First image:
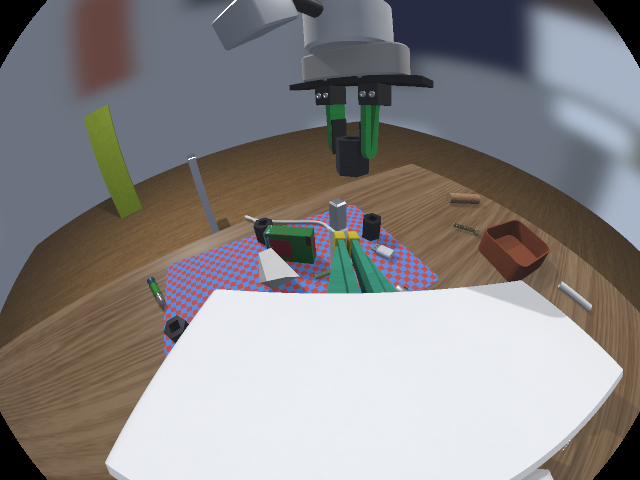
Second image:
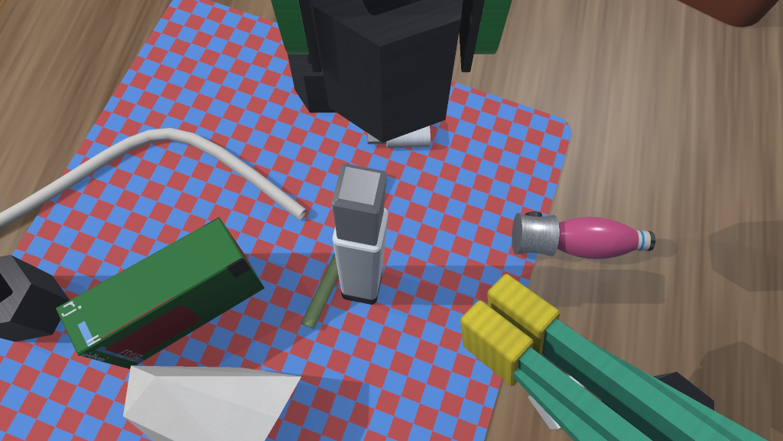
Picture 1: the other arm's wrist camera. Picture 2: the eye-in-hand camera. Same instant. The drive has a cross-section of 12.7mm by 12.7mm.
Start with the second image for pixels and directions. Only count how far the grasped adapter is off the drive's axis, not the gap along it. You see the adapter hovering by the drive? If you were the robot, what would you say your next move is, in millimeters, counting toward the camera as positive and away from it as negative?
+12.9 mm
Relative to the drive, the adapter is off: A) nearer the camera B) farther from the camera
B
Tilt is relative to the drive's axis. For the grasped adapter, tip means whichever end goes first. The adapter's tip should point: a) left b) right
a
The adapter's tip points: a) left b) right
b
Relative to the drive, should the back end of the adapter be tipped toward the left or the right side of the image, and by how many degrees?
Toward the right side, 3 degrees
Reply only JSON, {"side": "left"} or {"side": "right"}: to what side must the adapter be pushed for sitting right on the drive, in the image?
{"side": "left"}
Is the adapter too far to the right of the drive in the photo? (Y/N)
Y
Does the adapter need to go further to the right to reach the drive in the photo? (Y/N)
N
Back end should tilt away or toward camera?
toward
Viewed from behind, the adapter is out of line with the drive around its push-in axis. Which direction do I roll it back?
Clockwise
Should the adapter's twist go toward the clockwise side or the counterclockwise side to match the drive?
clockwise
